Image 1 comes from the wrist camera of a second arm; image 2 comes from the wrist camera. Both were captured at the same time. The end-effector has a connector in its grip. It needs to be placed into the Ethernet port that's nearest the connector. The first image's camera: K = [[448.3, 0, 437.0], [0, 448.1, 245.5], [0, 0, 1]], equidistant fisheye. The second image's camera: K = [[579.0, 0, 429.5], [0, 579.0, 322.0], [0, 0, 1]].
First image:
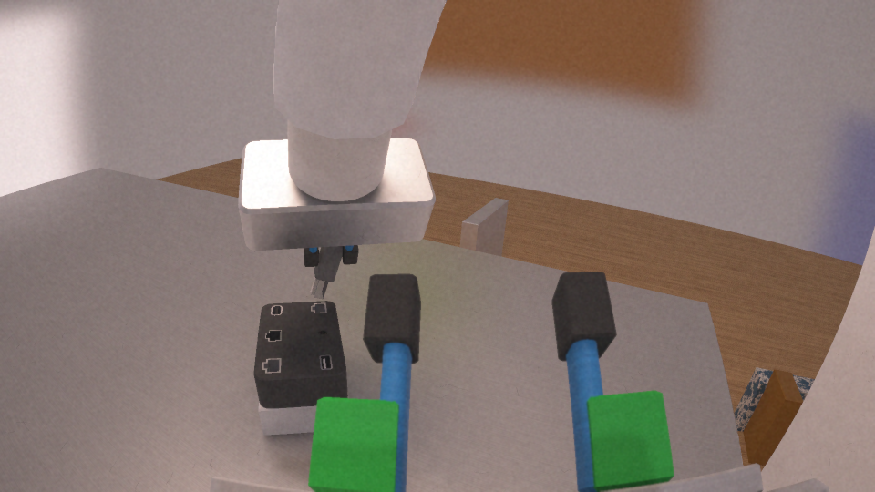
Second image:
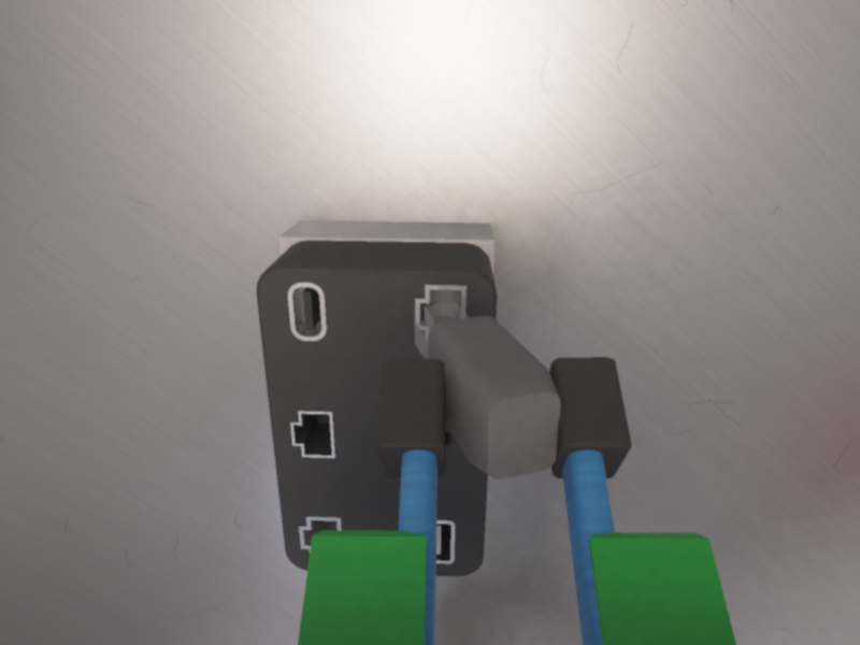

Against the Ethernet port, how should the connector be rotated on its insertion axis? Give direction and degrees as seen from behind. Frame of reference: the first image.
Clockwise 2°
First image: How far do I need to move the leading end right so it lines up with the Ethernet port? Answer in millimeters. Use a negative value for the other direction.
0.9
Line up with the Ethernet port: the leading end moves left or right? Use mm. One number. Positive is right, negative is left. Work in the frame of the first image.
0.9
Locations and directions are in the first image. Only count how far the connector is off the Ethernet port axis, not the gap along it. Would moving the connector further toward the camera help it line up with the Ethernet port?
Yes
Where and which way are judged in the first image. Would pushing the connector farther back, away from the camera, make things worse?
Yes
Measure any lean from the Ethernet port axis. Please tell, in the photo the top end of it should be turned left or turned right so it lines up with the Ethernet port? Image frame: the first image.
left
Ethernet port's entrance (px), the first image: x=320, y=308
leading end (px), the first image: x=318, y=294
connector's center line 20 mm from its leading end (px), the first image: x=325, y=269
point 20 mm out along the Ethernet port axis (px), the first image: x=318, y=283
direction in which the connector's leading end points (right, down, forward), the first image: [-0.36, 0.90, 0.26]
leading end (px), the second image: x=439, y=329
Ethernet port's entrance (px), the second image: x=445, y=315
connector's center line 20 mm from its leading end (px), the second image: x=472, y=370
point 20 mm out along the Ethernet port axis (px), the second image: x=443, y=352
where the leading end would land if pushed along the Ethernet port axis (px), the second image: x=441, y=311
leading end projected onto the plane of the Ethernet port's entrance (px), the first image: x=318, y=307
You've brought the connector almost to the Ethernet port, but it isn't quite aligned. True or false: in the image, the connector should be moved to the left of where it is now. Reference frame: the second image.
False
